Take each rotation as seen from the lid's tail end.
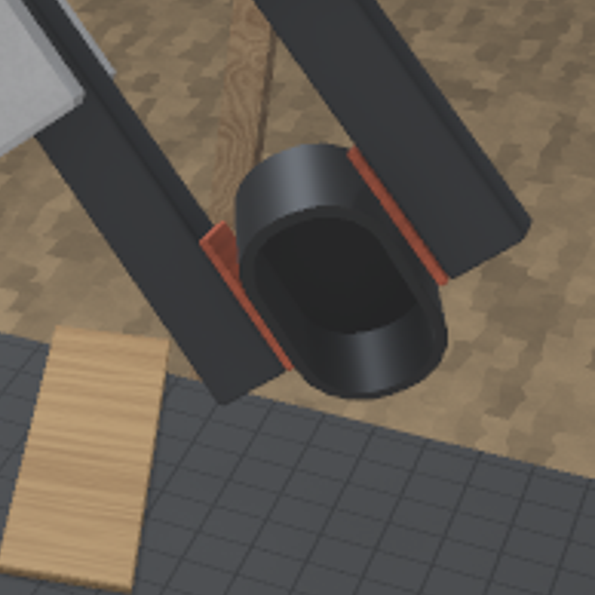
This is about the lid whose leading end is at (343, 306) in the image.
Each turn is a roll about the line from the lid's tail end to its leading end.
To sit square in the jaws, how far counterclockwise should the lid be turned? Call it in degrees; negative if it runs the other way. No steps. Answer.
-8
